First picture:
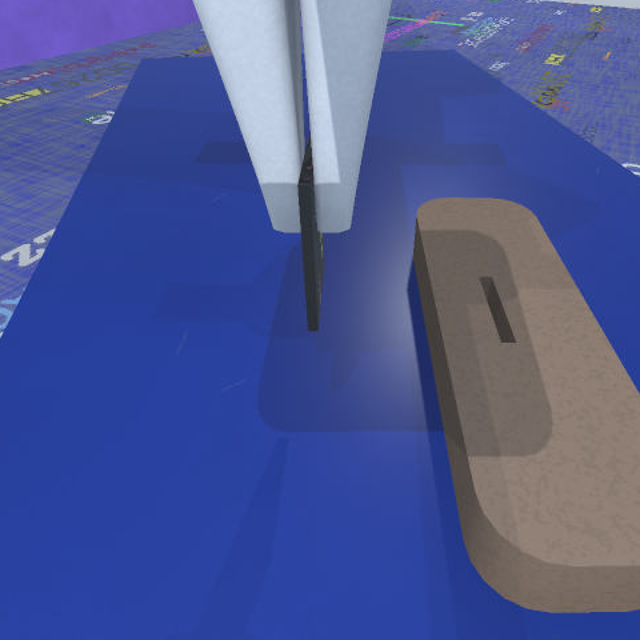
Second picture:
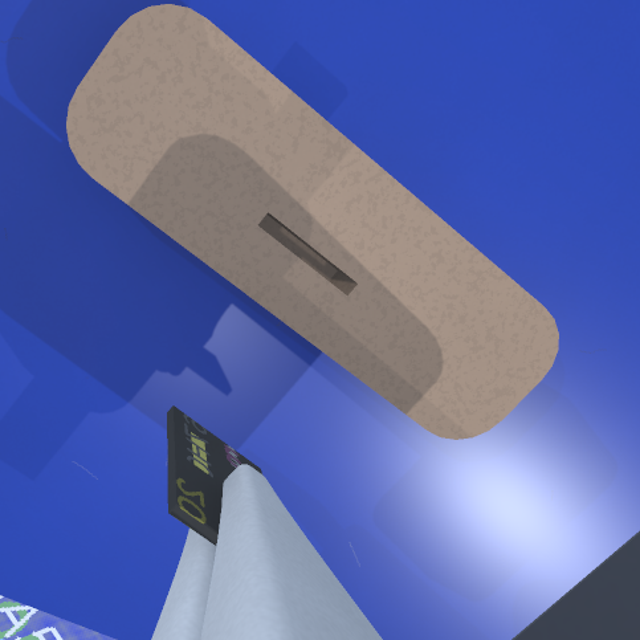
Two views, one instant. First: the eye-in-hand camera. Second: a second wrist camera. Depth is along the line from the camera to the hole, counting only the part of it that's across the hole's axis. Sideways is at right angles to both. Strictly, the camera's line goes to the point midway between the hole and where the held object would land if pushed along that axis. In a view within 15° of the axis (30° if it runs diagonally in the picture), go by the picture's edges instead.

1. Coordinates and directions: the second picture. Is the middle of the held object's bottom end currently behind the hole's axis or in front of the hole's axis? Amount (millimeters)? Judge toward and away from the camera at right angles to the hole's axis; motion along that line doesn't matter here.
23.0 mm behind
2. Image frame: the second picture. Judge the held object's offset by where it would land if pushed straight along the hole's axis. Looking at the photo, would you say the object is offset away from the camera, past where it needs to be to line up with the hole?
Yes
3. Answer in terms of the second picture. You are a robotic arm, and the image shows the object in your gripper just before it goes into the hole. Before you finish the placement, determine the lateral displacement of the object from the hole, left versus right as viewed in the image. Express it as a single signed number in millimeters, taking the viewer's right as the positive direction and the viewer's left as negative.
-36.4 mm
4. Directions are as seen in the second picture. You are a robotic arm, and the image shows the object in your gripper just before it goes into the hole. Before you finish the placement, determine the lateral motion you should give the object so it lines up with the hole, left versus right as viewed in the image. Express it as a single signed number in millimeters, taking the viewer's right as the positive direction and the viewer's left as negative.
+36.4 mm
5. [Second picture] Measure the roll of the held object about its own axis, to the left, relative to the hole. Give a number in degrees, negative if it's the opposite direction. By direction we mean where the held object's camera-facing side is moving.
-1
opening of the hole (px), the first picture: (496, 307)
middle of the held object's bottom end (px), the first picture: (317, 296)
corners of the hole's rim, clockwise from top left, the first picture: (478, 276), (491, 276), (516, 342), (501, 342)
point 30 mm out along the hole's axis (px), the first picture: (520, 194)
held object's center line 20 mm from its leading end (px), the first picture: (312, 214)
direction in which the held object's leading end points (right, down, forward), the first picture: [0.00, 0.83, 0.56]
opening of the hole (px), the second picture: (308, 255)
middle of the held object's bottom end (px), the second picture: (214, 440)
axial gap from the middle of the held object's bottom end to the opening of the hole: 8.4 mm
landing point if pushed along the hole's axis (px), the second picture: (210, 420)
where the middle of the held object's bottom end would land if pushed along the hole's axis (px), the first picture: (318, 326)
